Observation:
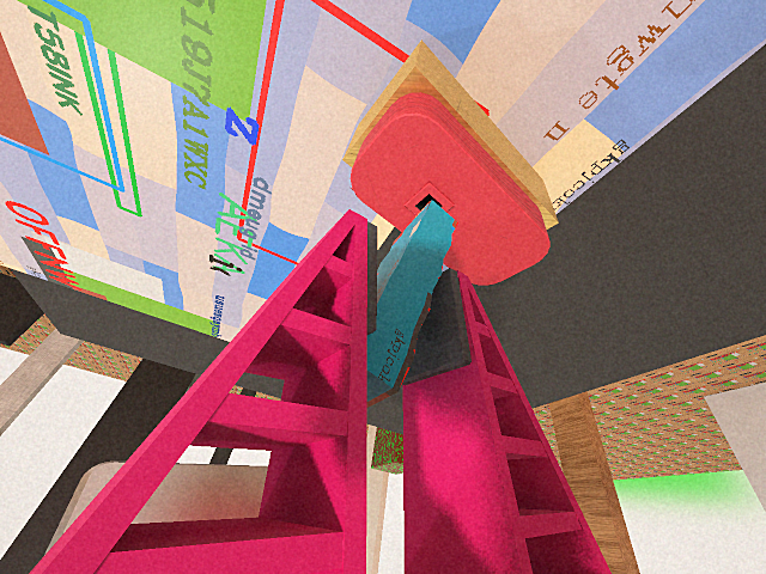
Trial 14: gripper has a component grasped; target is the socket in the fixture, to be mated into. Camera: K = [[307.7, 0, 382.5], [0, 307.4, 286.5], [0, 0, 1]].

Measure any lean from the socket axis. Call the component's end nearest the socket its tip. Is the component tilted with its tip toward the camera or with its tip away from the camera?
It's tilted 10.8° with its tip away from the camera.
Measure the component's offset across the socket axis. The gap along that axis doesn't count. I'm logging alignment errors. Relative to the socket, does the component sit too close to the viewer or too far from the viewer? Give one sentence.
It sits too close to the viewer.
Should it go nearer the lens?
No
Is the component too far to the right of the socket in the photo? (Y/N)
Y
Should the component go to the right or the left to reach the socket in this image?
The left
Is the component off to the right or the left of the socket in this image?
The right
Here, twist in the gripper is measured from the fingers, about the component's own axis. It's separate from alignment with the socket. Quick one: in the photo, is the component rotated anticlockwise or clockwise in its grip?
It's rotated anticlockwise in its grip.
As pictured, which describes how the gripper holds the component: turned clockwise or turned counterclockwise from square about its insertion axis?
It's held turned counterclockwise from square.
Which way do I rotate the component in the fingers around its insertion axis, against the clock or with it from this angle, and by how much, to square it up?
With the clock, 6.8°
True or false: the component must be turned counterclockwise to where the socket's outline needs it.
False
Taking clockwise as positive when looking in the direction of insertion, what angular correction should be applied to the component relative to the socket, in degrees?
7.1°
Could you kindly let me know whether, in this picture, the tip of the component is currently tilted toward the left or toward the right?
The tip is tilted toward the right.
